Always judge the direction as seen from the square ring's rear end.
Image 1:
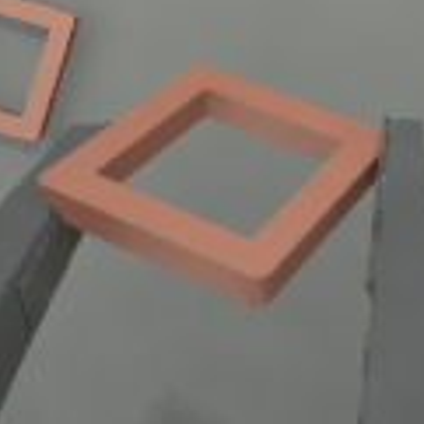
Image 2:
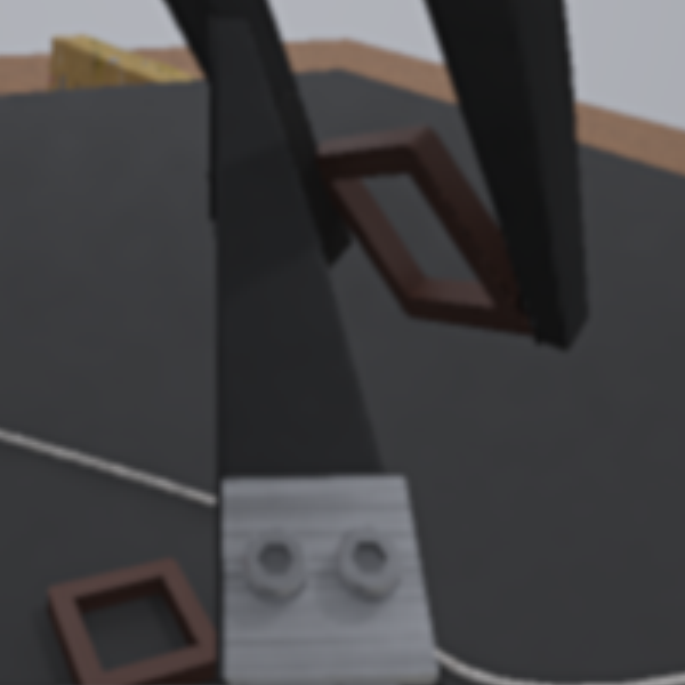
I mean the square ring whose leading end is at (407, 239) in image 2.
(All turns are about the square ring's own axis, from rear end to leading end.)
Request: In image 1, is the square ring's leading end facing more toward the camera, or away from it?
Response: Away
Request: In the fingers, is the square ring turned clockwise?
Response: Yes
